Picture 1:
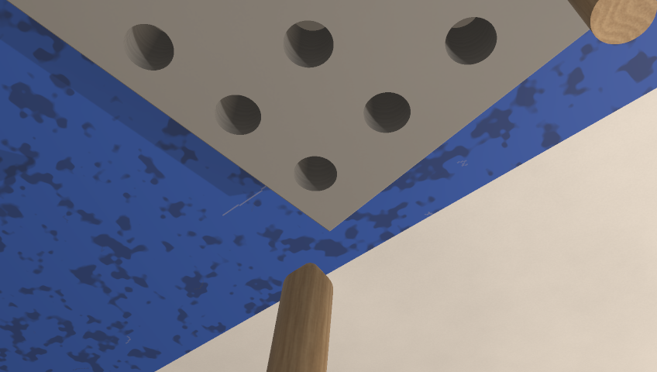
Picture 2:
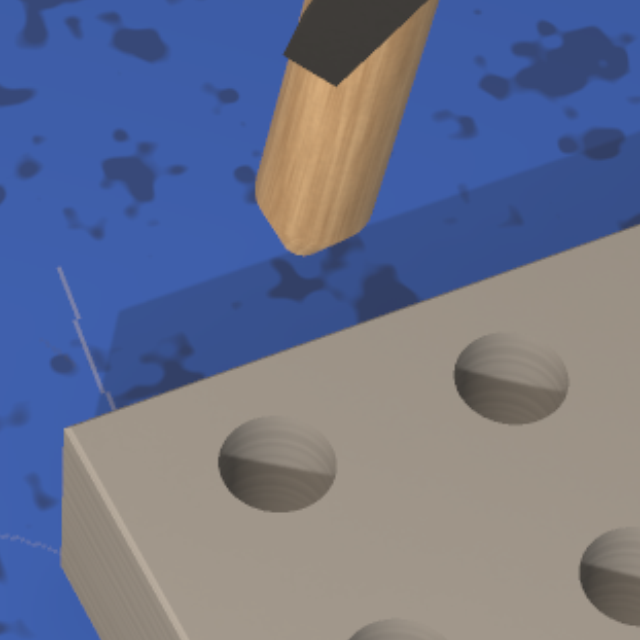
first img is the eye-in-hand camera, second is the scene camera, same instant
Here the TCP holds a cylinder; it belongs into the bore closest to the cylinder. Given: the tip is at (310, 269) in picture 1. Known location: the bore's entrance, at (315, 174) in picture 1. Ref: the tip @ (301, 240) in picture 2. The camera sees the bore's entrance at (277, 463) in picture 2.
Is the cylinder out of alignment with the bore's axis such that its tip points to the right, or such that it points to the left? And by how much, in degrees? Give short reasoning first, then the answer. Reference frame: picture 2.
Tip at (301, 240)
20 mm back along its center line: (335, 124)
If it were straight, that would be at (313, 123)
The difference has a component of 21.9 px to the right
At about 9.34 px/mm, that's 21.9 / 9.34 = 2.3 mm
Its back end leans asin(2.3 / 20) = 7° that way, so its tip points to the left
=> 7 degrees left
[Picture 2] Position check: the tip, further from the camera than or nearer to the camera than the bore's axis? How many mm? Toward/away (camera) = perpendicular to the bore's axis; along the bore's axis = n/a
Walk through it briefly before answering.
Picture 2: tip at (301, 240), bore at (277, 463)
Picture 1: tip at (310, 269), bore at (315, 174)
Let g be the gap along the axis, d the offset away from picture 2's camera, and s the offset to the right in picture 2
s ≈ 0.1 mm
In picture 2 it looks 25.1 mm out along the axis: 0.58 g + 0.81 d = 25.1
In picture 1 it looks 0.3 mm across the axis (right is positive): -0.94 d - 0.33 s = 0.3
Solving: g = 43.8 mm, d = -0.4 mm
=> 0.4 mm nearer
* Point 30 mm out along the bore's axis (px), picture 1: (311, 235)
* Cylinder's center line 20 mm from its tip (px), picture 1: (303, 321)
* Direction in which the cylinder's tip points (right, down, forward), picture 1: [0.06, -0.52, 0.85]
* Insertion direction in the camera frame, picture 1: [0.02, -0.61, 0.79]
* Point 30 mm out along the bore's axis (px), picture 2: (293, 312)
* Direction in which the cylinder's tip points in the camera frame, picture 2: [-0.22, 0.58, 0.78]
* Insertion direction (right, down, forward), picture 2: [-0.10, 0.59, 0.80]
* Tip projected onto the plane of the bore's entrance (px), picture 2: (278, 466)
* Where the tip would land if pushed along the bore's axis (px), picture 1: (316, 173)
